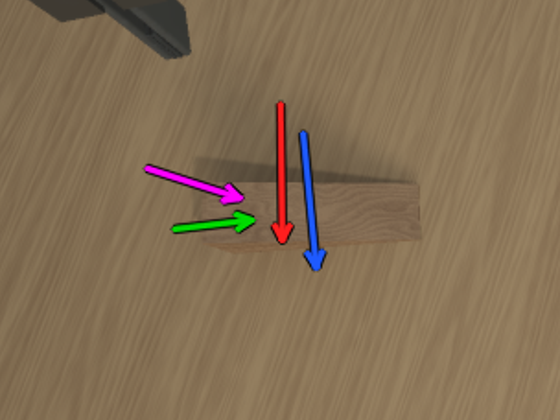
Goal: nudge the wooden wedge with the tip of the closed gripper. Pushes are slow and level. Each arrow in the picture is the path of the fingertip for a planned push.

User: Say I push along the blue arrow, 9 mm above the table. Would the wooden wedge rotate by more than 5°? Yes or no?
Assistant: Yes
